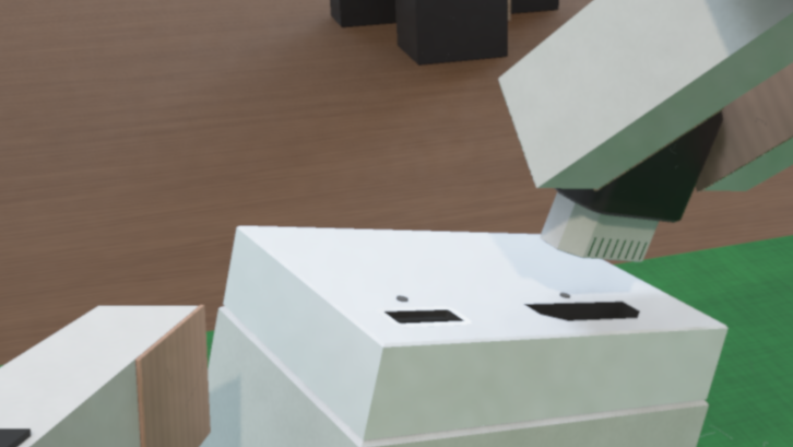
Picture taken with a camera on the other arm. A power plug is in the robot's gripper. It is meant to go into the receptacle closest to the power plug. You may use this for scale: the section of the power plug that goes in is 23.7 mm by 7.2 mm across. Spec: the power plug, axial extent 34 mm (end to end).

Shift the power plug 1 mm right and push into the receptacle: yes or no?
No. Swing the power plug's tail end 7° left, pivoting on its leading end. Twist it 6° clockwise, as seen from its tail end. Then make that move, and guide it straight in.
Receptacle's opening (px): (589, 310)
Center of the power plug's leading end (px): (598, 251)
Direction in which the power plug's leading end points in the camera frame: [-0.34, 0.91, 0.25]
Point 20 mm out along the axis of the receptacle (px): (617, 202)
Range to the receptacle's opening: 18.4 cm
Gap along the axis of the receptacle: 11 mm
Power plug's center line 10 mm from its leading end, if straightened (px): (612, 196)
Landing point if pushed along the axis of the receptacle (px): (583, 308)
